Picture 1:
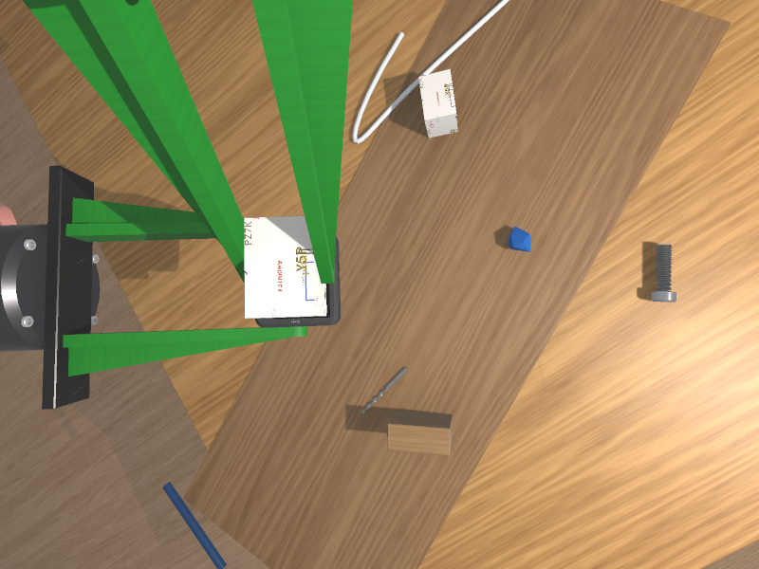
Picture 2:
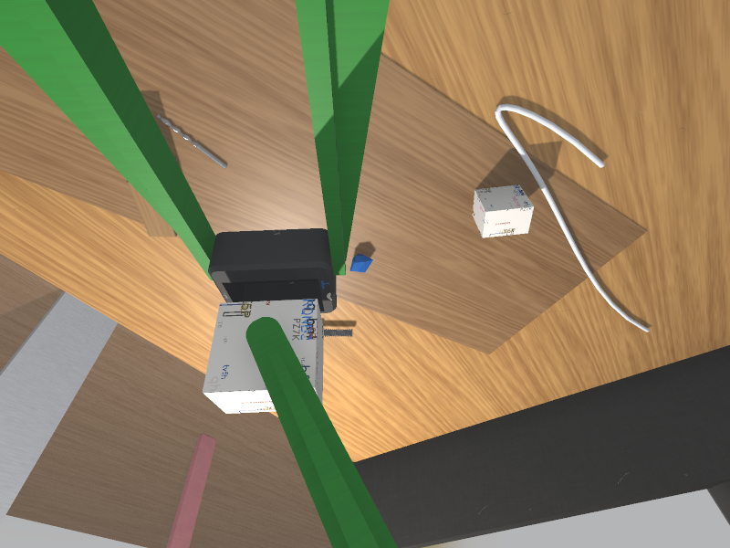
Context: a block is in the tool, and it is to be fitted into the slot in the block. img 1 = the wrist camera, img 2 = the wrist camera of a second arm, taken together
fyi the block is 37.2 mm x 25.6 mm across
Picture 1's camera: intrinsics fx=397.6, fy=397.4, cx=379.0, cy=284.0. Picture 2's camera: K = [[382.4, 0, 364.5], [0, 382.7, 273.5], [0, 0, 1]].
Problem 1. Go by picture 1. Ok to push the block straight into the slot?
Yes. It's lined up and straight, so slide it straight in.
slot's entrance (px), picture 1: (301, 278)
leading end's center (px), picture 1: (297, 275)
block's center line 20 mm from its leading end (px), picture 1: (287, 270)
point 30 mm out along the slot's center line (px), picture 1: (287, 271)
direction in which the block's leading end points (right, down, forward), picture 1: [-0.01, 0.08, 1.00]
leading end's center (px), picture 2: (275, 316)
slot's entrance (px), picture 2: (276, 298)
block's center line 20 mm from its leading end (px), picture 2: (270, 363)
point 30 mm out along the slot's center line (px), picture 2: (269, 366)
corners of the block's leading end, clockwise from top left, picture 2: (219, 302), (317, 298), (323, 328), (238, 332)
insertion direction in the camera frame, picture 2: [-0.05, -0.82, 0.57]
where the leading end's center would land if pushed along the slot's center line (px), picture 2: (277, 297)
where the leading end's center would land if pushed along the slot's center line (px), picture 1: (301, 277)
